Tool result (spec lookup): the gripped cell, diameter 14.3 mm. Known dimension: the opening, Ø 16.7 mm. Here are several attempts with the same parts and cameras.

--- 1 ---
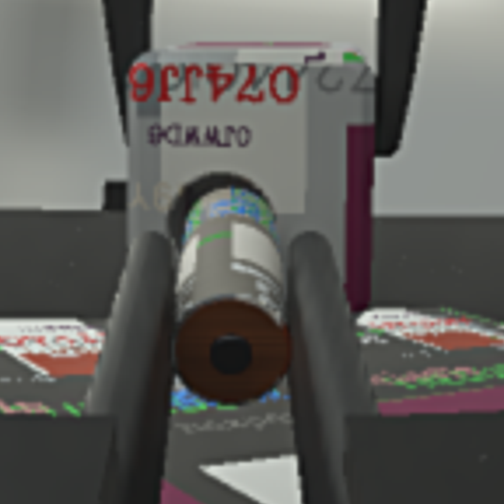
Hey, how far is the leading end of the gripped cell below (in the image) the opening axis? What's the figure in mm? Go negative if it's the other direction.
0.5
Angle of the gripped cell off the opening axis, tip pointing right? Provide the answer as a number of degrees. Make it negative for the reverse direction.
-6
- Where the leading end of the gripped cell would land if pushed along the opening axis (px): (231, 229)
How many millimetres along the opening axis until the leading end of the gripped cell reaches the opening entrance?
Hard to tell from nearly end-on: about 0 to 16 mm. A look from the side would settle it.

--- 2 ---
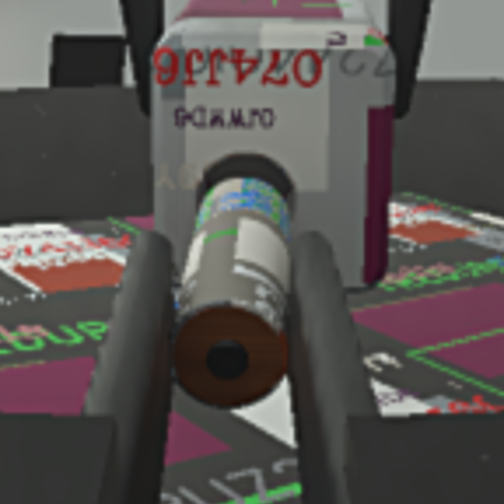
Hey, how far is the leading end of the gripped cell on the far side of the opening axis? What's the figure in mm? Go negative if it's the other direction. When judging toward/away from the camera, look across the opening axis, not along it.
0.3
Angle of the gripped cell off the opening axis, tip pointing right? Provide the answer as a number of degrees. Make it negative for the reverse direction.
0
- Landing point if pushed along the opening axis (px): (245, 205)
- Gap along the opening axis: 7.8 mm

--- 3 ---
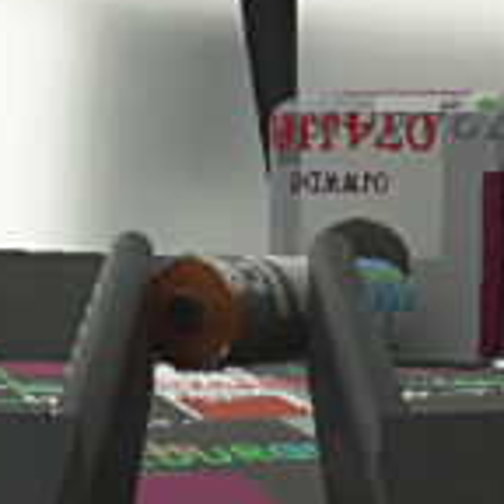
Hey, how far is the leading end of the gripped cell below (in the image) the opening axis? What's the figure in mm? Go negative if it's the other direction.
3.8
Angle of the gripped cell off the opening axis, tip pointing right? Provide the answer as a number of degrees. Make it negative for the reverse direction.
19
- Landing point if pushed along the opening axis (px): (380, 295)
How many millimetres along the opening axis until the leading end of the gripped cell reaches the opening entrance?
Hard to tell from nearly end-on: about 5 to 24 mm. A look from the side would settle it.
